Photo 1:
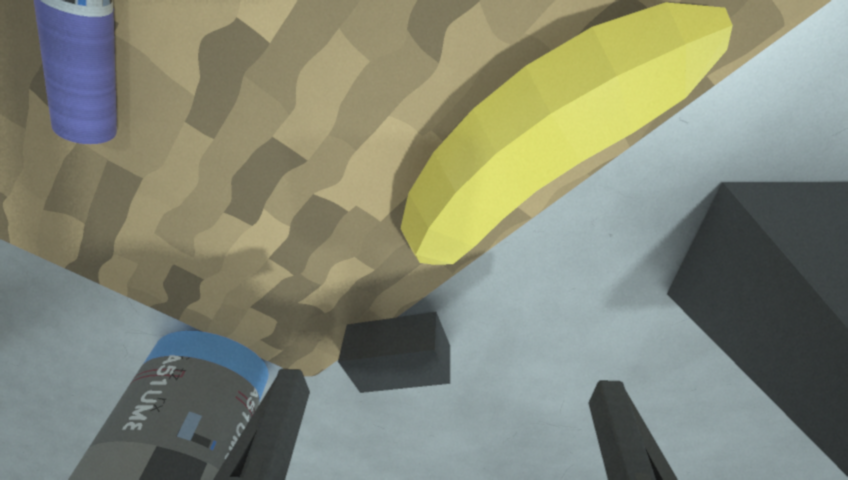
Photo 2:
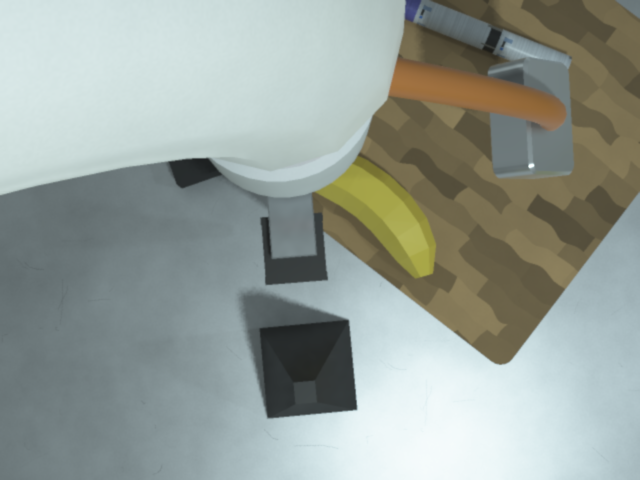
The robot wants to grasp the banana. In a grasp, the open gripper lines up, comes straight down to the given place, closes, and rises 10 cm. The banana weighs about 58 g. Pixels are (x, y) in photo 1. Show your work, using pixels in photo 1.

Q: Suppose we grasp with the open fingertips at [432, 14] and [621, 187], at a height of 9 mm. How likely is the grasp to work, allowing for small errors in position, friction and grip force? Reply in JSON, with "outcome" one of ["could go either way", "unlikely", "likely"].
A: Way in: clear.
The fingers overlap it by 19 mm from their tips.
Width at the pads: 33 mm
Once gripped, the pads press on it about 10° from head-on.
Weight: about 58 g
Center of mass: [519, 152], 13 mm horizontally from the middle of where it's gripped
The pads can hold that.
Answer: {"outcome": "likely"}
